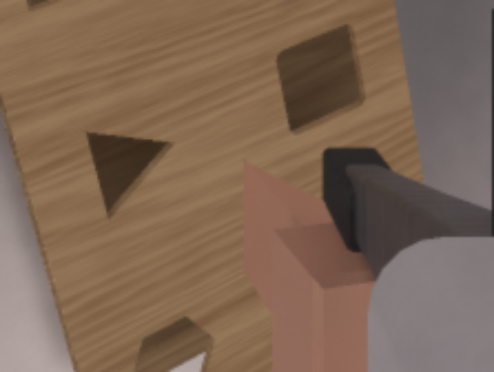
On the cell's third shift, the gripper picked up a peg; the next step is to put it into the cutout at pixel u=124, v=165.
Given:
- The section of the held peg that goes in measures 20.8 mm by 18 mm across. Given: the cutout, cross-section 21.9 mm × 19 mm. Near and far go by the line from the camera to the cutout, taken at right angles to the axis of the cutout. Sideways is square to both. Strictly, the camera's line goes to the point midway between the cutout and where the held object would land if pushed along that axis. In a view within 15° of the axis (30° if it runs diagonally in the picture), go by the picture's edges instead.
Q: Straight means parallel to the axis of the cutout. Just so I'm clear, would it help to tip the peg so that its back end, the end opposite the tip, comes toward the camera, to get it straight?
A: No
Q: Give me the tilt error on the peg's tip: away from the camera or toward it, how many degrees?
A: Away from the camera, 9°
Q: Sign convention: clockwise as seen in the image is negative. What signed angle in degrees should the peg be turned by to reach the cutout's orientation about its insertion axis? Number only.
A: 15
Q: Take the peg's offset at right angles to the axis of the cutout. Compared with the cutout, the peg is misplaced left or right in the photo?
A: Right
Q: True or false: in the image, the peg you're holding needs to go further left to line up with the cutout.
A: True
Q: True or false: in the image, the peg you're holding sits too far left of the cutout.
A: False
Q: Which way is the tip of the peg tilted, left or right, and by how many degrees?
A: Right, 2 degrees
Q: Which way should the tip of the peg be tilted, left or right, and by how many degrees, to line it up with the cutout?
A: Left, 2 degrees
